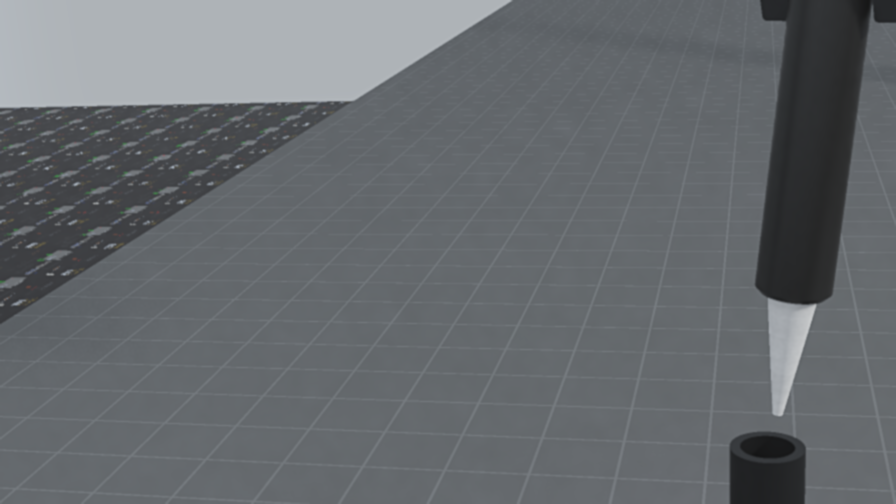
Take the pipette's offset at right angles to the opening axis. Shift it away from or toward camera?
Away

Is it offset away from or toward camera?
Toward

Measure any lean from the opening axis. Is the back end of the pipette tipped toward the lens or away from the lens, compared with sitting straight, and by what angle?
Away from the lens, 2°

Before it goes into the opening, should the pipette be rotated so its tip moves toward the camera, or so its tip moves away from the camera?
It should be rotated so its tip moves away from the camera.

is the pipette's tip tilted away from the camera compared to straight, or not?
no

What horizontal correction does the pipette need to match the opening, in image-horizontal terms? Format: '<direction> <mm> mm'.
left 2 mm

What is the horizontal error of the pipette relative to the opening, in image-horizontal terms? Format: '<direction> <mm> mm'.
right 2 mm

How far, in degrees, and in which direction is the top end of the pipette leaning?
6° to the right
